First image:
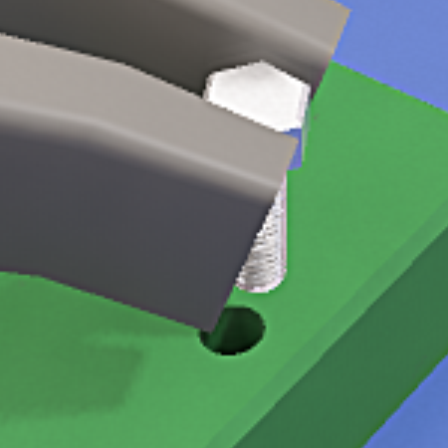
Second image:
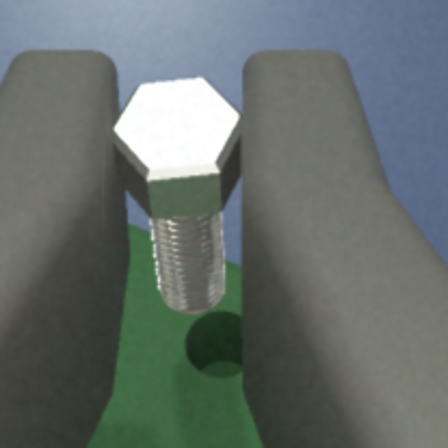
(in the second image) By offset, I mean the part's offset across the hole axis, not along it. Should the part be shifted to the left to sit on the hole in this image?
No
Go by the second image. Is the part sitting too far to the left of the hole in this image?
Yes
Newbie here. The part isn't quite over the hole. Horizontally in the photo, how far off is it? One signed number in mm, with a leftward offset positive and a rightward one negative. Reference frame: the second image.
+2 mm
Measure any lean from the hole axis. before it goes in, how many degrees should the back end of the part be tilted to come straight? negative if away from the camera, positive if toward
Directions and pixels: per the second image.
+6.4°
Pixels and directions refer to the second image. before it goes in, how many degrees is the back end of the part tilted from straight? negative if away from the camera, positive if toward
-6.4°
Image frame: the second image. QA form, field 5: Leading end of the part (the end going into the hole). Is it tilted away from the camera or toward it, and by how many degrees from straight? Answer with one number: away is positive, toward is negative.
-6.4°
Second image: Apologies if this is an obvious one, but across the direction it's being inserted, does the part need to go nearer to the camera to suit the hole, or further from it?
nearer
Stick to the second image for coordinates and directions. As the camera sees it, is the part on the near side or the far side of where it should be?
the far side
